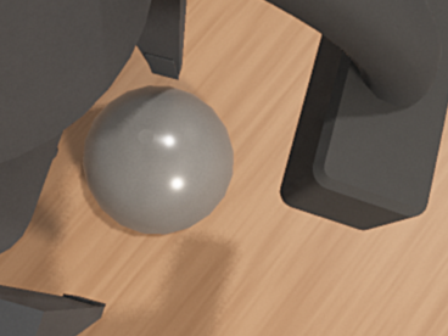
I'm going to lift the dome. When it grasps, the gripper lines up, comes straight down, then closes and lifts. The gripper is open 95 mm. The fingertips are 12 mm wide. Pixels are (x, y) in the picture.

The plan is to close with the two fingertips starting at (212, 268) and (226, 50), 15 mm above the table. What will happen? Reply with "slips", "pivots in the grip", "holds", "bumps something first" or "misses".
slips
